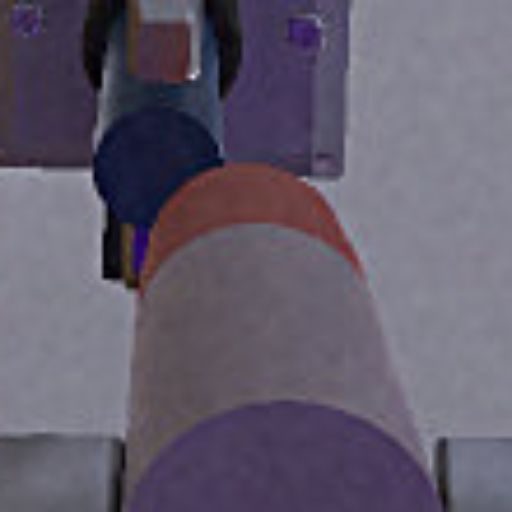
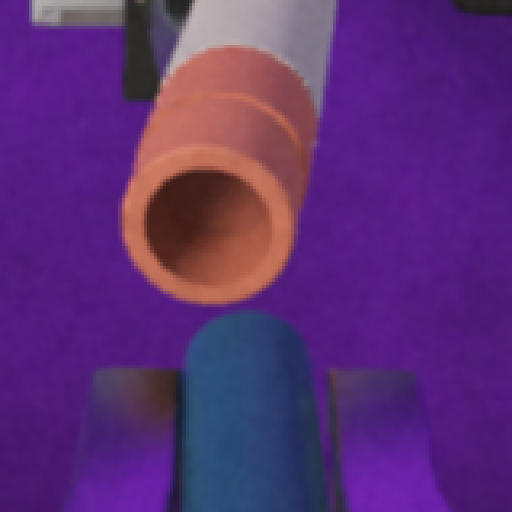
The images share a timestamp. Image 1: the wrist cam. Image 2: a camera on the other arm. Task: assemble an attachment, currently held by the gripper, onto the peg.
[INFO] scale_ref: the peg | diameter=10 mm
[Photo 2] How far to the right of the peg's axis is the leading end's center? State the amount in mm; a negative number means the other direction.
-3
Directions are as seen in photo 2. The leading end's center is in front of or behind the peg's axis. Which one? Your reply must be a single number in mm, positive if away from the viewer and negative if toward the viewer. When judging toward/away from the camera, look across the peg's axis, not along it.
-7
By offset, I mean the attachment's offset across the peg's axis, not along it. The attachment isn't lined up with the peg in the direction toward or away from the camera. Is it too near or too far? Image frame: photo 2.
Too near
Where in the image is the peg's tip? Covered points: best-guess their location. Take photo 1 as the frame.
[157, 169]
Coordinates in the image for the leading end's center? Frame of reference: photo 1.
[247, 260]
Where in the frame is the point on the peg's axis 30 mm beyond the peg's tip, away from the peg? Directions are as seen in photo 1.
[154, 295]
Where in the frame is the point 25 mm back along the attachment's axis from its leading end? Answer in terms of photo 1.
[257, 341]
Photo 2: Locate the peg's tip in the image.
[248, 367]
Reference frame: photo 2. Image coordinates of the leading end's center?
[207, 227]
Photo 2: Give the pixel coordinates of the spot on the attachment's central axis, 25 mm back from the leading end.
[235, 124]
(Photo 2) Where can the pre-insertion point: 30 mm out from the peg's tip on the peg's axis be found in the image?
[241, 217]
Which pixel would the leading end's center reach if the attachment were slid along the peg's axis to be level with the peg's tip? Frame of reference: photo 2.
[208, 292]
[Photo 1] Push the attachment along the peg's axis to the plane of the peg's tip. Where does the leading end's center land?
[243, 210]
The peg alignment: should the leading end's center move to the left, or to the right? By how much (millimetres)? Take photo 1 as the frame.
Left, 6 mm
